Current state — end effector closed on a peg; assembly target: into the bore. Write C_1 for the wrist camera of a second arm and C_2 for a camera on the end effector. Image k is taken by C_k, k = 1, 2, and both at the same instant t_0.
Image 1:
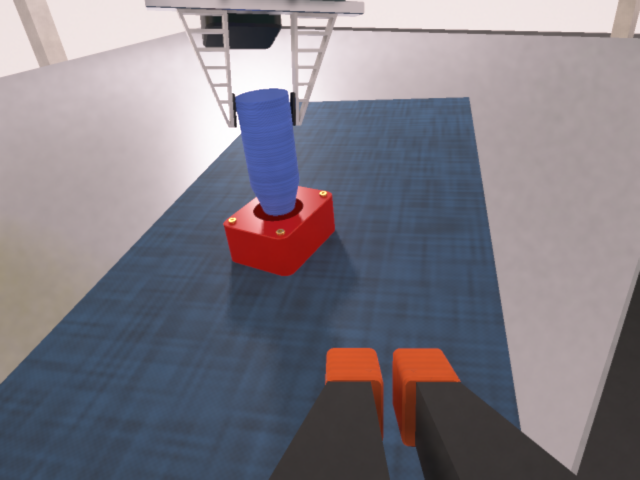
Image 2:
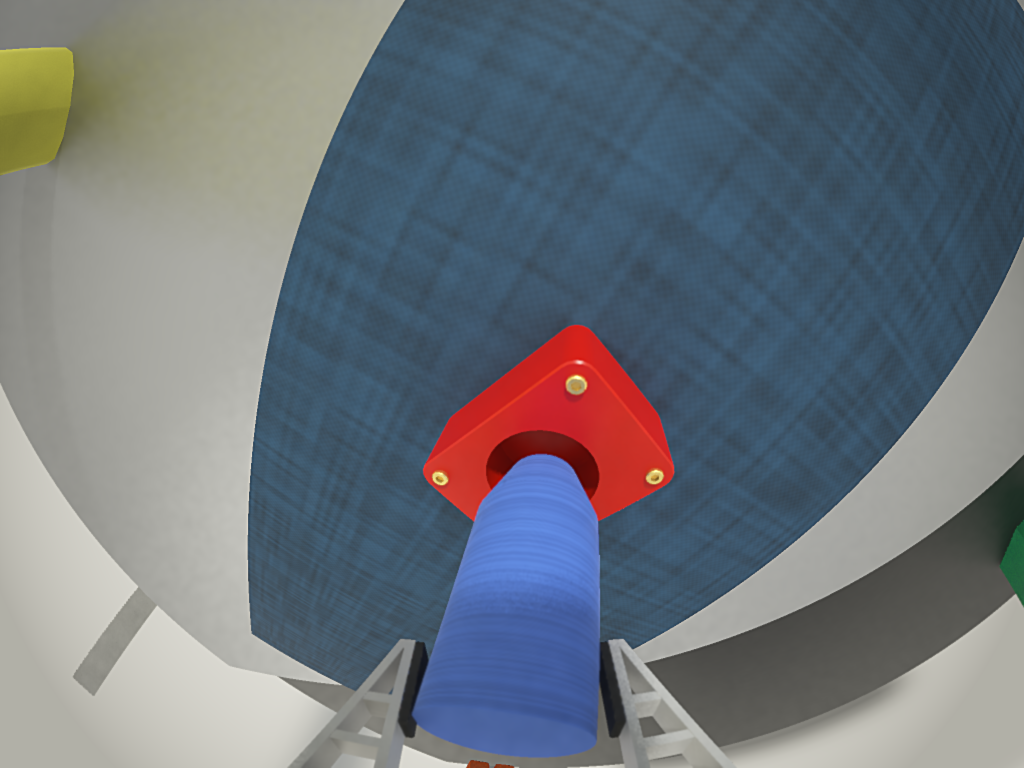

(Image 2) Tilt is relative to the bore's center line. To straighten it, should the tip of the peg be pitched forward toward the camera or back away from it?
The tip should be pitched forward toward the camera.

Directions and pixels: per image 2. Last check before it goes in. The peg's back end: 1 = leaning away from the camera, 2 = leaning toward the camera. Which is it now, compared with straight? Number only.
2

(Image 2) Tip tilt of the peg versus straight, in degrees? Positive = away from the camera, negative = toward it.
+2°

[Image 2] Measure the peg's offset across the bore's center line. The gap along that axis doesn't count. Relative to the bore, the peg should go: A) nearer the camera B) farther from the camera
A
